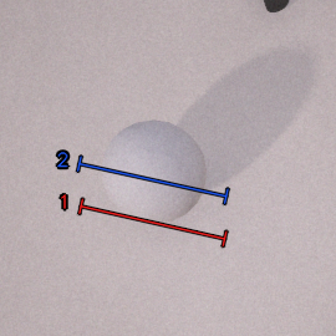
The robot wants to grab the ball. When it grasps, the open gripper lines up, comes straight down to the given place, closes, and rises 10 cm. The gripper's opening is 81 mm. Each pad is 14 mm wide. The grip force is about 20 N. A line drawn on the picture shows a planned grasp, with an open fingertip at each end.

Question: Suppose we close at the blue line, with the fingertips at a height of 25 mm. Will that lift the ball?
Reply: Yes.
